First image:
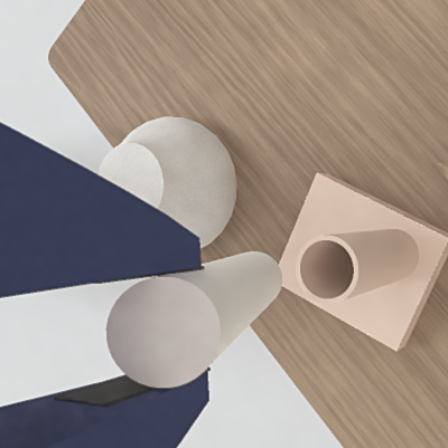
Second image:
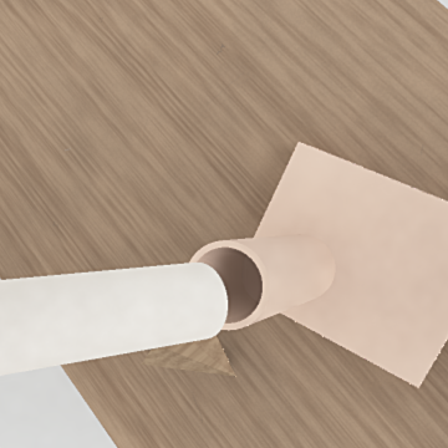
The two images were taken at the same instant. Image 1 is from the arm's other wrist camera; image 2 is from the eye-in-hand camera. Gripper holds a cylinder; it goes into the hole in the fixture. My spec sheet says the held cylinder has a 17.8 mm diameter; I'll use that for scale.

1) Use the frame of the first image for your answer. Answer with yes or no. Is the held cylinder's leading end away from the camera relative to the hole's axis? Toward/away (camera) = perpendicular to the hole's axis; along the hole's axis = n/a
yes
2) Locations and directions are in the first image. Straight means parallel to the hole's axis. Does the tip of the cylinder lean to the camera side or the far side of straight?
It leans to the far side, by 23°.
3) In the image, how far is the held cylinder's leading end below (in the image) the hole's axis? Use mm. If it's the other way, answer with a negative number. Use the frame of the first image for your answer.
-2
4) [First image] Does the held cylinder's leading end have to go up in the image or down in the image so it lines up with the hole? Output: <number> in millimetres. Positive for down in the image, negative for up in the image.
2
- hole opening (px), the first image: (326, 269)
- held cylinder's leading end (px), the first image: (253, 279)
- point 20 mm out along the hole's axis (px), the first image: (300, 275)
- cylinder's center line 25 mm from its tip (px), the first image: (239, 287)
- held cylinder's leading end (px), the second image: (199, 300)
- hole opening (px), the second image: (225, 285)
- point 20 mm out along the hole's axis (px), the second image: (196, 292)
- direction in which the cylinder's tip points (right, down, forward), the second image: [0.83, -0.06, 0.55]
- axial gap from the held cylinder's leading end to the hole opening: 36 mm
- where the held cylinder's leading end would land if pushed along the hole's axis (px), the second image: (252, 286)
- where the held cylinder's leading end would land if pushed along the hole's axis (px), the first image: (306, 268)
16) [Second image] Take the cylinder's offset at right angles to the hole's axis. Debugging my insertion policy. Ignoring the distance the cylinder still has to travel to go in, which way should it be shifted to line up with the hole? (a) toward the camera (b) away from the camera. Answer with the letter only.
b
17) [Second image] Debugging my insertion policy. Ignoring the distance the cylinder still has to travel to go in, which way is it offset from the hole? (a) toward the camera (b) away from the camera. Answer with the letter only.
a
